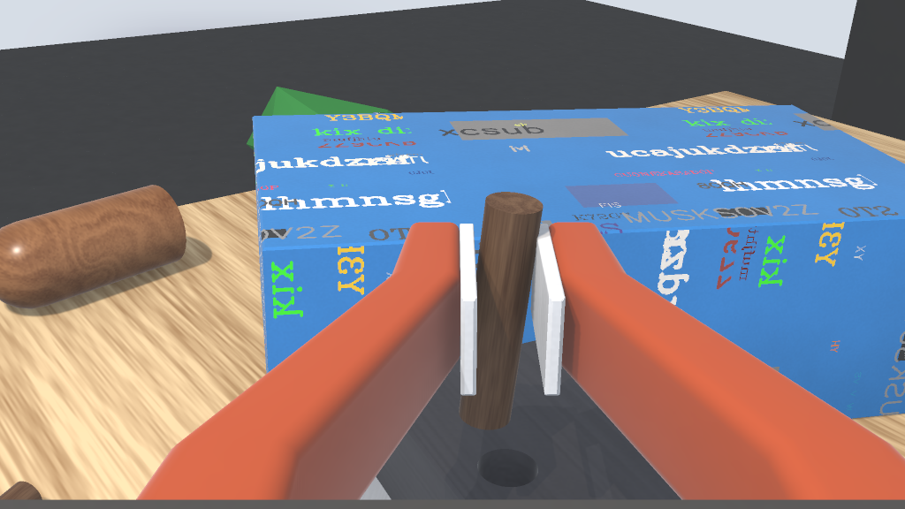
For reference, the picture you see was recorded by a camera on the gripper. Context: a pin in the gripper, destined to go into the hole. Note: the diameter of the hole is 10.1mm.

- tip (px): (484, 414)
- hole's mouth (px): (507, 467)
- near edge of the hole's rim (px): (506, 486)
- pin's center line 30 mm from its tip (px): (508, 245)
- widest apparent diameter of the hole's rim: 61 px
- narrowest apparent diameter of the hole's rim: 38 px
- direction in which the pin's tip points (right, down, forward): [-0.10, 0.90, 0.42]
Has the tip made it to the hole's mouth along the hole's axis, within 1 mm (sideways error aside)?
no
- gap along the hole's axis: 10 mm
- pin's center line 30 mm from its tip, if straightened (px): (496, 244)
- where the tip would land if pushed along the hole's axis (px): (481, 465)
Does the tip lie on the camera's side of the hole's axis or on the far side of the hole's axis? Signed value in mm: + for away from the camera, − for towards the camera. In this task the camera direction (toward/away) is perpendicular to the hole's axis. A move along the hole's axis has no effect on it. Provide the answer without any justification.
0
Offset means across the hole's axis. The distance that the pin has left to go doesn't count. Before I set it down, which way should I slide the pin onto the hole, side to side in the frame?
Right
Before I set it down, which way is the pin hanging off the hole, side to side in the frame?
Left
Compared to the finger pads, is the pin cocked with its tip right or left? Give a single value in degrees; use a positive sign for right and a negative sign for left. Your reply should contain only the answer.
-6
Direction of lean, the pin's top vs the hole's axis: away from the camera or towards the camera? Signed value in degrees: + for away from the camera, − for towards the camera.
0
